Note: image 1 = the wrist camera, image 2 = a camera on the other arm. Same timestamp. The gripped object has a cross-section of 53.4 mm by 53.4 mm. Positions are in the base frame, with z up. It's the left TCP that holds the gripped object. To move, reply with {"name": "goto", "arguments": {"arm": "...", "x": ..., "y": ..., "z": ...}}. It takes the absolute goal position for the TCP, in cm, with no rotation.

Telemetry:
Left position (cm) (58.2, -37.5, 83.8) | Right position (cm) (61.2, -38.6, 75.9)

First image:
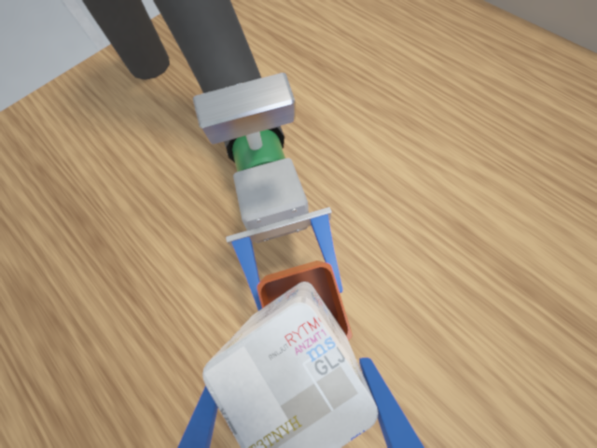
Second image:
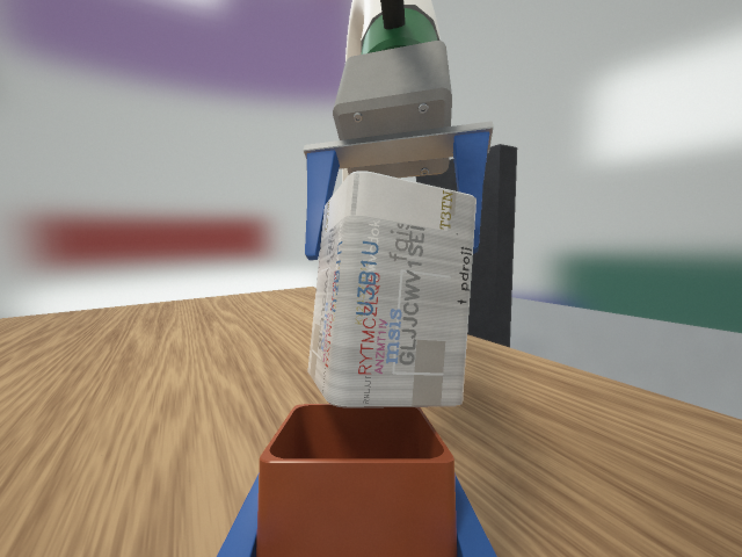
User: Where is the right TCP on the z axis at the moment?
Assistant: 75.9 cm
